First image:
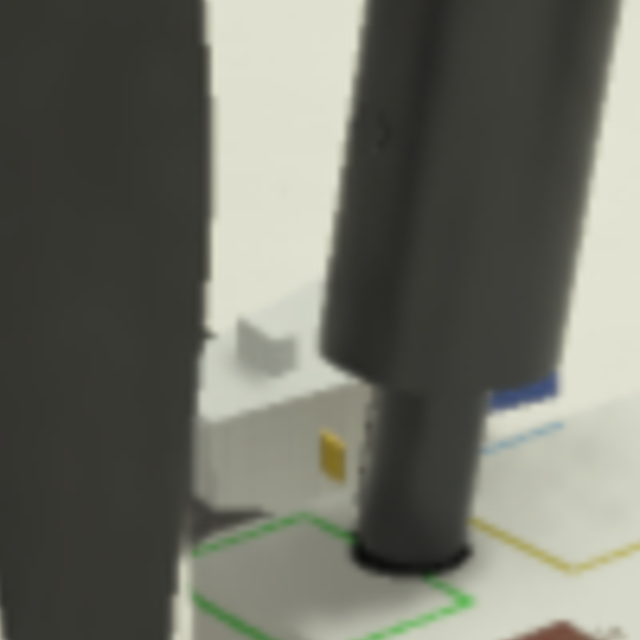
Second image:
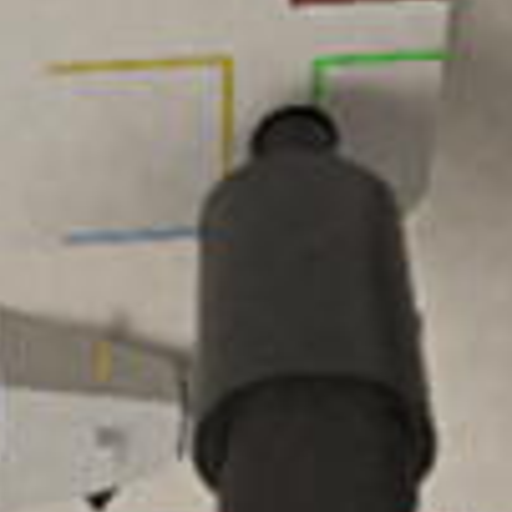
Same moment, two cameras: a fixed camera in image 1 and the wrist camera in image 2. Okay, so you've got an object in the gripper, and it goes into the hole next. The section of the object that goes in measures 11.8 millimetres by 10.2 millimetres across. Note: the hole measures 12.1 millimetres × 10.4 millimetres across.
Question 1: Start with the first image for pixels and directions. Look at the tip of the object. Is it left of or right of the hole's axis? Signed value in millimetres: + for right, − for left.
0.0
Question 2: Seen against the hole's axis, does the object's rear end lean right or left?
Right
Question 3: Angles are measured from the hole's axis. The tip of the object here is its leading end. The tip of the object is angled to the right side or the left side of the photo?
It is angled to the left side.
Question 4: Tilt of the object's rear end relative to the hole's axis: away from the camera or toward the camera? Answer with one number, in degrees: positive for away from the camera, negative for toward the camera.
0
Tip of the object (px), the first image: (410, 544)
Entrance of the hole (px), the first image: (410, 551)
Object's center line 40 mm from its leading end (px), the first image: (474, 124)
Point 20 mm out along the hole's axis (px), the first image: (408, 345)
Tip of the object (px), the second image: (295, 146)
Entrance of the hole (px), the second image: (294, 143)
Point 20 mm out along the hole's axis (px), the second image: (318, 237)
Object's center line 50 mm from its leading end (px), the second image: (309, 381)
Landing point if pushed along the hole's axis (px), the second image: (294, 142)
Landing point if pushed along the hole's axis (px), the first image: (410, 551)
